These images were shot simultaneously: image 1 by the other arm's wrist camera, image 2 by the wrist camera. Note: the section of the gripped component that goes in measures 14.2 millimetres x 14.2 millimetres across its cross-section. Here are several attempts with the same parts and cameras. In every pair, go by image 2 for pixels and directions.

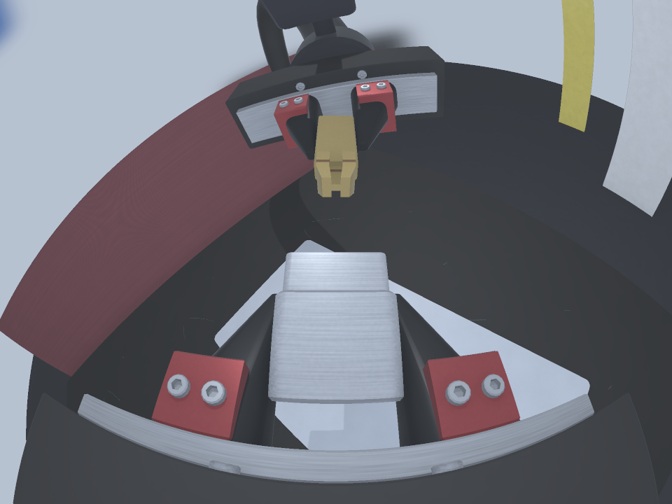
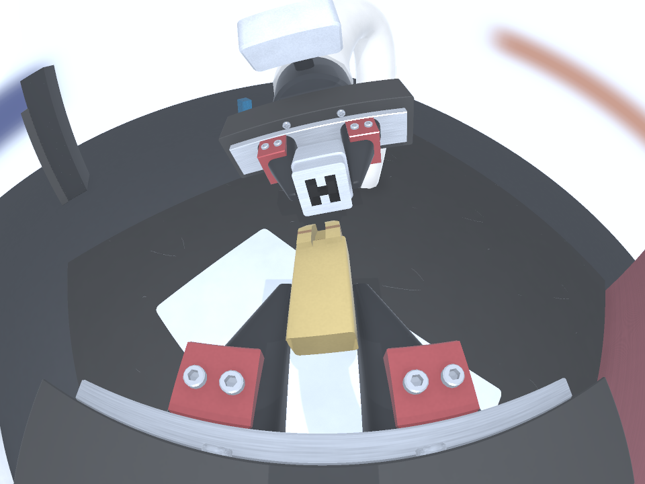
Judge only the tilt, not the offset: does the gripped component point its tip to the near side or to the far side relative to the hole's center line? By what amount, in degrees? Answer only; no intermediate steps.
0°
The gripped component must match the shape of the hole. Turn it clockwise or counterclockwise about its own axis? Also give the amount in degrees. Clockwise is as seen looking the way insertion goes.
0°
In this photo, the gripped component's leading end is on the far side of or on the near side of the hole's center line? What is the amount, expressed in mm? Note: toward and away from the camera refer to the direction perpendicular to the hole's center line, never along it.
near side, 0.2 mm
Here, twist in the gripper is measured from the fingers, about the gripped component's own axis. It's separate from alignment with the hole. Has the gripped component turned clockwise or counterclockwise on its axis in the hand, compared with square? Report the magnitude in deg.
counterclockwise, 12°
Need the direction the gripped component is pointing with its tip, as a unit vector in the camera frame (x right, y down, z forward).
[0.00, -0.63, 0.78]

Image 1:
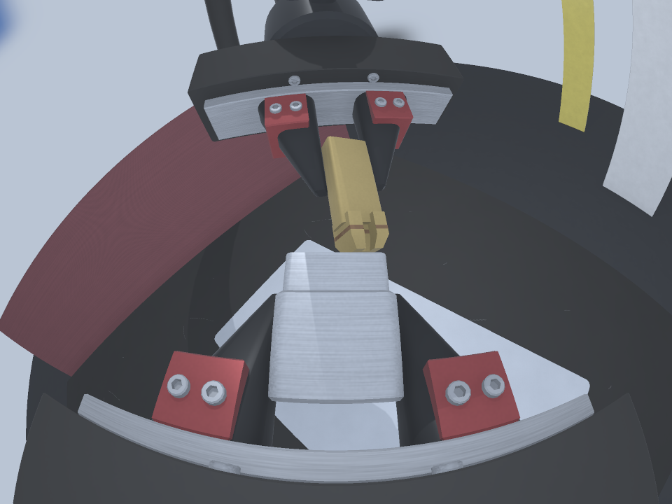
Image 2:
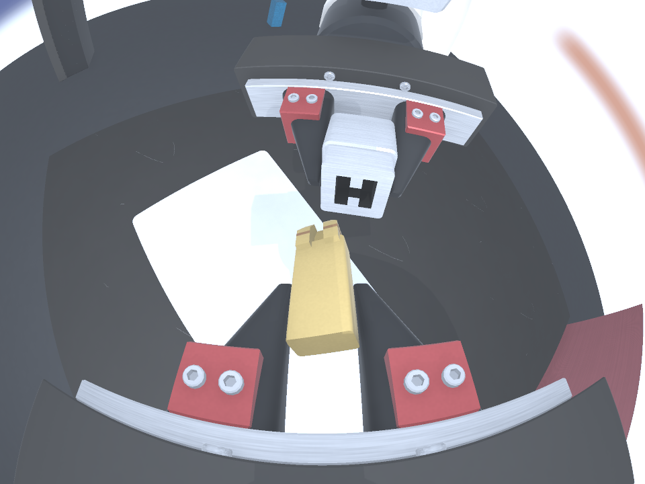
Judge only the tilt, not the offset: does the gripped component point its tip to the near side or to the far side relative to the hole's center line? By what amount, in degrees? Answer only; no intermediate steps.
far side, 18°
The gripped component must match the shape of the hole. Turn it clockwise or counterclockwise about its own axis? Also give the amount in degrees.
clockwise, 20°
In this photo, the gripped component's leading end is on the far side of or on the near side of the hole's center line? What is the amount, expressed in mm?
far side, 10.0 mm
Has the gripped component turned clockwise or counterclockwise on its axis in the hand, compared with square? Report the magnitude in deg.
counterclockwise, 17°
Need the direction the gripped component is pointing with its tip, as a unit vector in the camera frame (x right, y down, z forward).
[0.00, -0.63, 0.78]

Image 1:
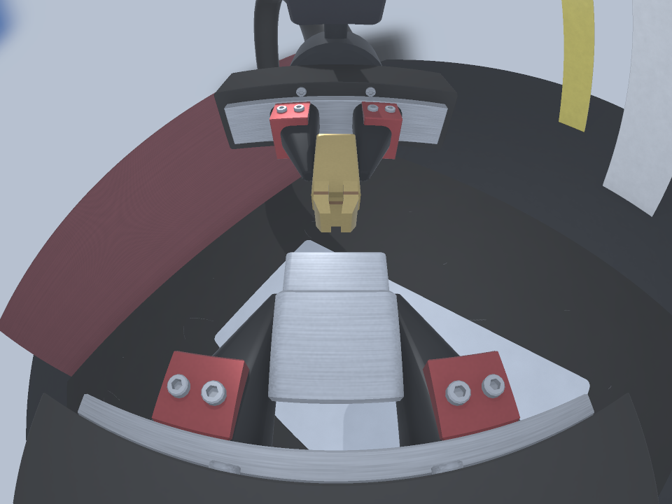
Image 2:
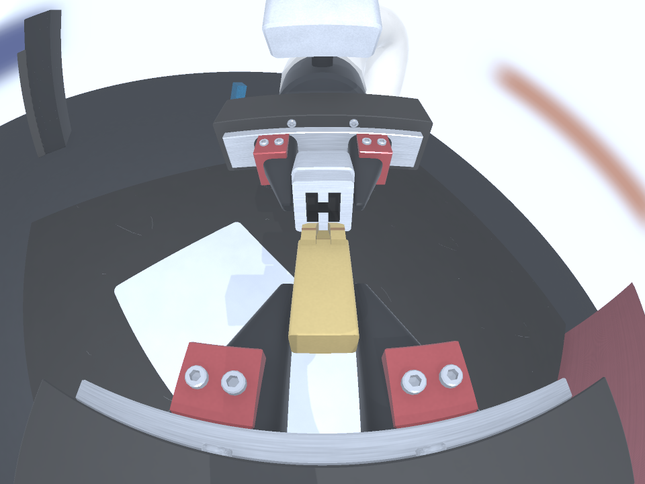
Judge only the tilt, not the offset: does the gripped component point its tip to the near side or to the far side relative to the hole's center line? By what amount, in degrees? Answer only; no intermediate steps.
0°
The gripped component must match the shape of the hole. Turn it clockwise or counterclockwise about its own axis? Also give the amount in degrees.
0°
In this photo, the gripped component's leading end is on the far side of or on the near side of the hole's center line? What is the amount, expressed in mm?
0.0 mm
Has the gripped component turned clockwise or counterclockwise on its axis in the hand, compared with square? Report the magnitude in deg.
0°
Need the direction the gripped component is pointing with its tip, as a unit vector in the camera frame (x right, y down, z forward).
[0.00, -0.63, 0.78]

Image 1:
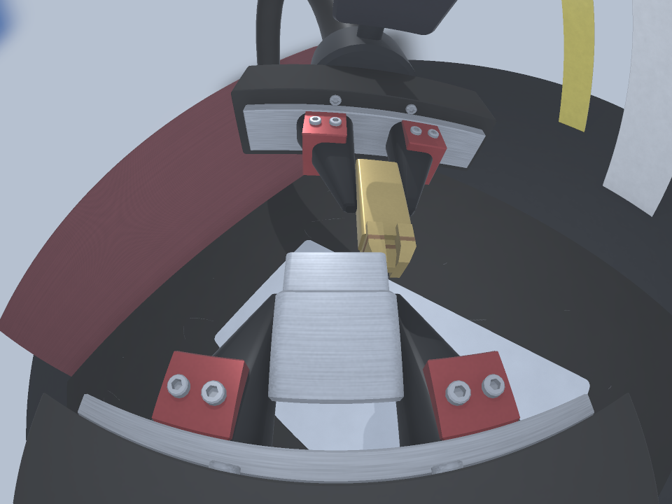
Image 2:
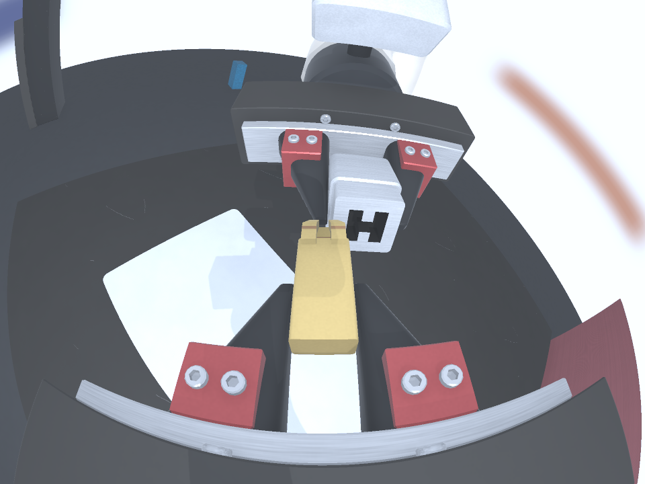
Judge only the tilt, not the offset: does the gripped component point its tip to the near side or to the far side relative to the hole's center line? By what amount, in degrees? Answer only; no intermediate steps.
0°
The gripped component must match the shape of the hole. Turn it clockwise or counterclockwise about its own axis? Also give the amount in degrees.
clockwise, 5°
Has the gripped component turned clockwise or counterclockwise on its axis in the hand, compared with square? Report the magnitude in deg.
0°
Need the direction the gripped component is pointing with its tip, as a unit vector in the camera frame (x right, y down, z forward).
[0.00, -0.67, 0.74]
